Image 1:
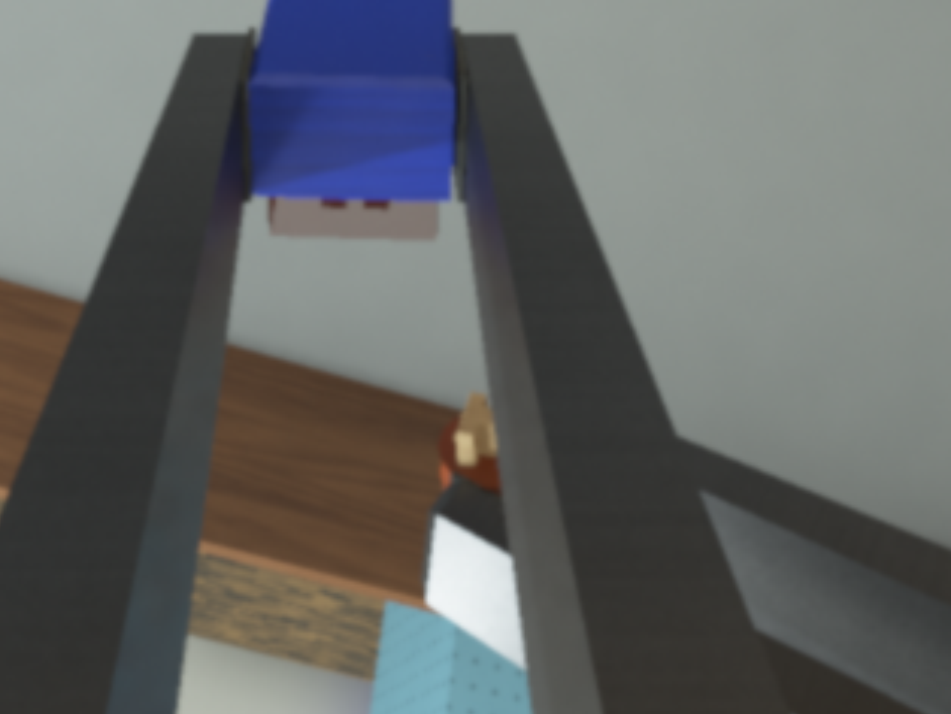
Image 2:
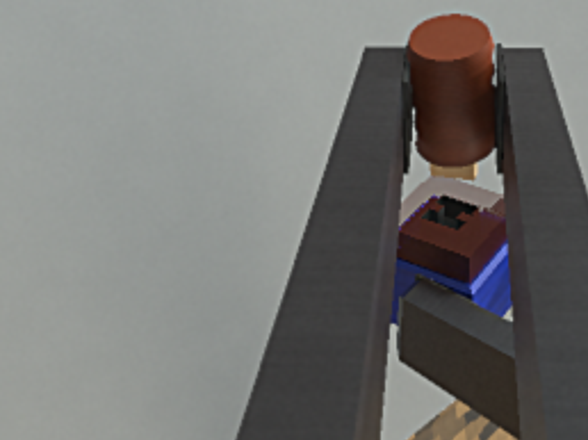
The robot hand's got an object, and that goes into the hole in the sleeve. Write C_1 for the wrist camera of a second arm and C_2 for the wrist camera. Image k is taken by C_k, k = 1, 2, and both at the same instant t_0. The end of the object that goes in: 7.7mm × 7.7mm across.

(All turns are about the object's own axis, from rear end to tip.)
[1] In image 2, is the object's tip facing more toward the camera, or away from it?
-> Away
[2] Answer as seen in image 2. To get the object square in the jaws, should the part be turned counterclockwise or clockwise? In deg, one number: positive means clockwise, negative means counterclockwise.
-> -14
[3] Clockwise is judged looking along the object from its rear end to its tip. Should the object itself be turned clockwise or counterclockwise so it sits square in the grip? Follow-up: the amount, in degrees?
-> Counterclockwise, 14°
